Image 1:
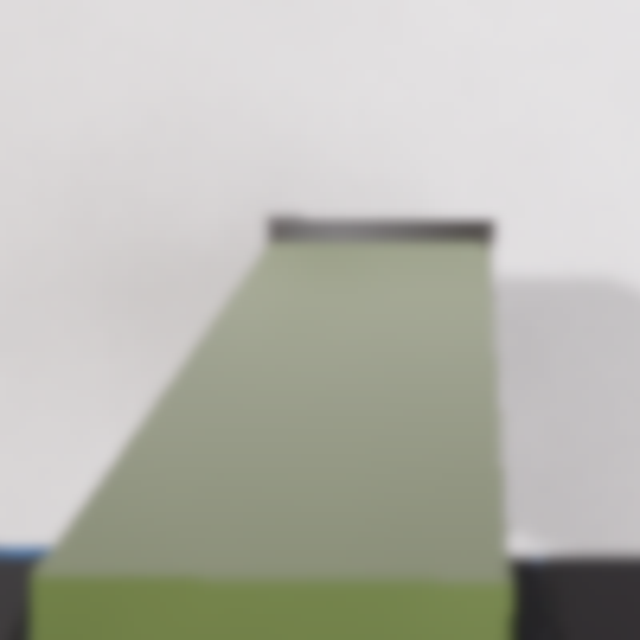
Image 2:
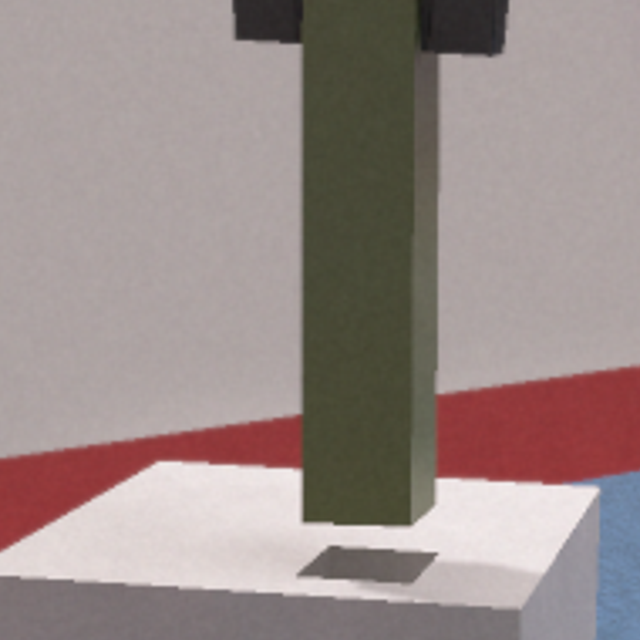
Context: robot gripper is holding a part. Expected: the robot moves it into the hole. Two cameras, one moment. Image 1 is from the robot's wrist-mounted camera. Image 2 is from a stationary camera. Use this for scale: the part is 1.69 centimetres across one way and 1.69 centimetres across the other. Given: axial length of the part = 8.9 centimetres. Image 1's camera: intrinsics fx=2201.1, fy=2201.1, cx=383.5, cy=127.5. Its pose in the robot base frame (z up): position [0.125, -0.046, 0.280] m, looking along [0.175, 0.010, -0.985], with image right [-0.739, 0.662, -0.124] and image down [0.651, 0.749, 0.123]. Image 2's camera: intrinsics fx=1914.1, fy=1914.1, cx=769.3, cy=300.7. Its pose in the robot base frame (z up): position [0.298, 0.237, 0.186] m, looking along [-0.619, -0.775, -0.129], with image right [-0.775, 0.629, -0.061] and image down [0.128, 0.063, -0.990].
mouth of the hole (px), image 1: (380, 330)
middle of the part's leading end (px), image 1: (378, 354)
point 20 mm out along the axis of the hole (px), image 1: (375, 392)
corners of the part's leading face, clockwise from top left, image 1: (267, 243), (491, 244), (490, 466), (267, 463)
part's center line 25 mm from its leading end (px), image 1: (361, 425)
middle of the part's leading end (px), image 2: (370, 514)
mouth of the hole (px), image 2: (369, 564)
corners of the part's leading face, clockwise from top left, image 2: (300, 523), (331, 502), (435, 505), (411, 527)
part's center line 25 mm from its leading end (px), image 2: (371, 354)
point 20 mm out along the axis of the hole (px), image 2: (371, 439)
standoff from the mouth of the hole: 8 mm
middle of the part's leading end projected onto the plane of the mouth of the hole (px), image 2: (369, 564)
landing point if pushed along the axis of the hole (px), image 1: (380, 331)
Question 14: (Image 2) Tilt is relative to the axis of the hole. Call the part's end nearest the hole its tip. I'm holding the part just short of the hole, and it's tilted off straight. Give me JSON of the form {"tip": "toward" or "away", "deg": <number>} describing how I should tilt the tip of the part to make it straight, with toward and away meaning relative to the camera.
{"tip": "away", "deg": 3}
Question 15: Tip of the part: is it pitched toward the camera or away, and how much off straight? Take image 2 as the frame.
Toward, 3°
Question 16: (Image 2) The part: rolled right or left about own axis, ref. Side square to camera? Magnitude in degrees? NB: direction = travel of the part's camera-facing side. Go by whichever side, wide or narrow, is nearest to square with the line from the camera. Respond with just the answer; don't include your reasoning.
left, 14°
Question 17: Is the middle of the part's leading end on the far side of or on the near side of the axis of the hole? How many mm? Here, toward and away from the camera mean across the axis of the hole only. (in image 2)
0 mm
